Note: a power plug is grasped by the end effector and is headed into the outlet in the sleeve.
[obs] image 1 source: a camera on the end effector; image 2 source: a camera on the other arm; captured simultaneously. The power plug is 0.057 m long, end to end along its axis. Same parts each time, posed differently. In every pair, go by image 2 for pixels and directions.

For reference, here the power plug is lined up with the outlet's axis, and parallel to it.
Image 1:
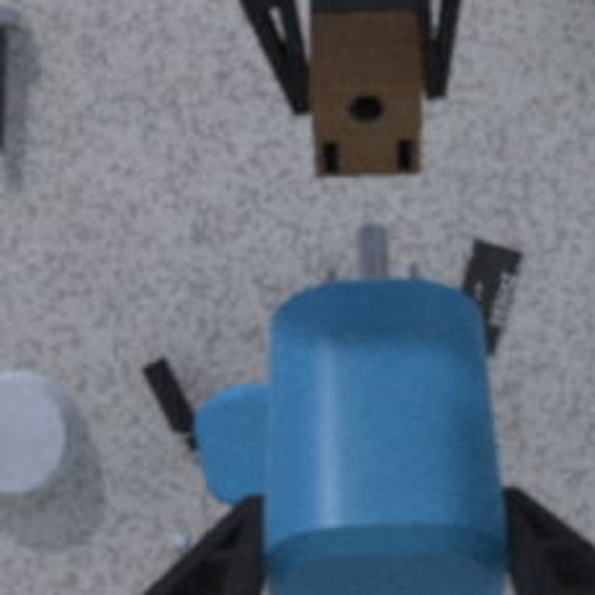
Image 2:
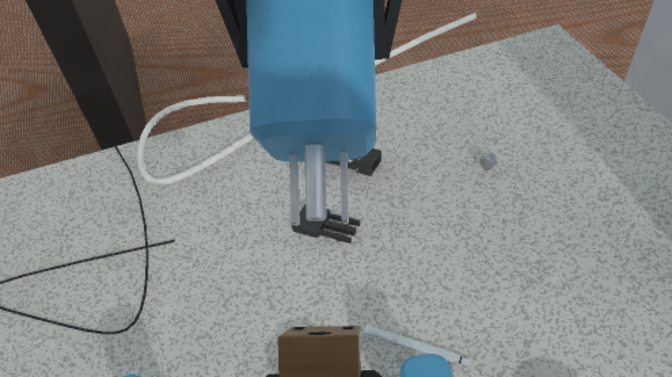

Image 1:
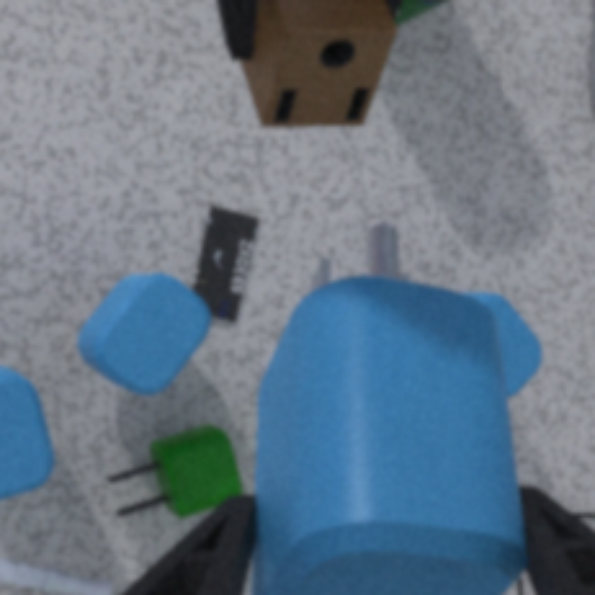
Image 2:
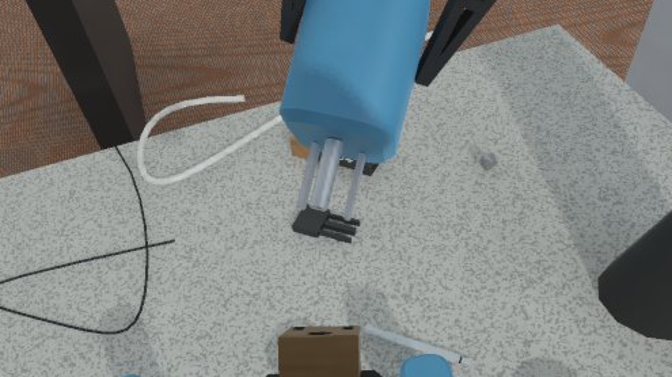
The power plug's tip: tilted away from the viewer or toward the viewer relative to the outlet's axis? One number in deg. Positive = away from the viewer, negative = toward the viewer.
1.0

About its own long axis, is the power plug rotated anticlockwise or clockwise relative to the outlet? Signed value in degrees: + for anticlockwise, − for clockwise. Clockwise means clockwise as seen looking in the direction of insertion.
-3.0

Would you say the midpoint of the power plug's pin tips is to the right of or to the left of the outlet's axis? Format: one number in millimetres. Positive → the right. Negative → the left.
0.6

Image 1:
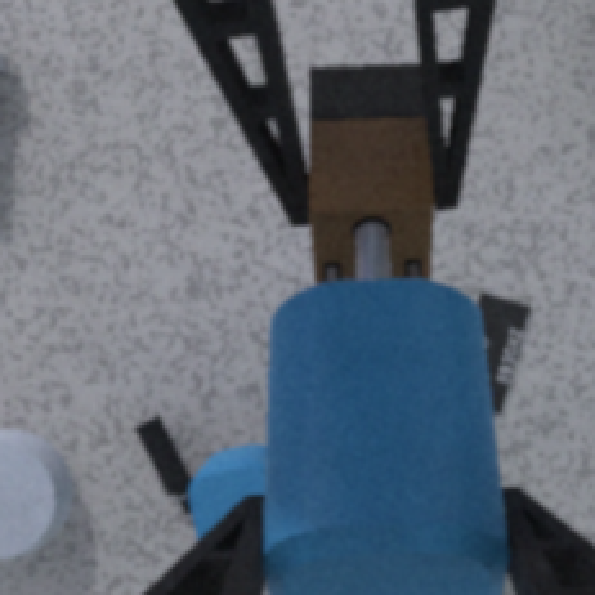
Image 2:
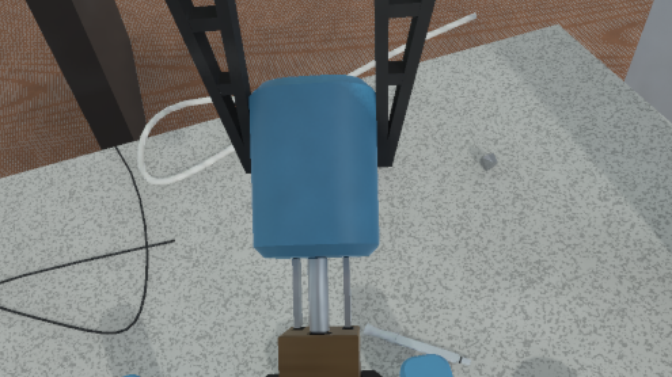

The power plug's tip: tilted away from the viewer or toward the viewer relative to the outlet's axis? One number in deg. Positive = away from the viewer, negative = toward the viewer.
0.0

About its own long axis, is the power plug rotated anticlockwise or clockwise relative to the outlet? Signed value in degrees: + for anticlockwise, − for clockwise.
0.0

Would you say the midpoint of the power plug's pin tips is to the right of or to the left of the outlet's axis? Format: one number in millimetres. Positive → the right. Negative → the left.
0.0
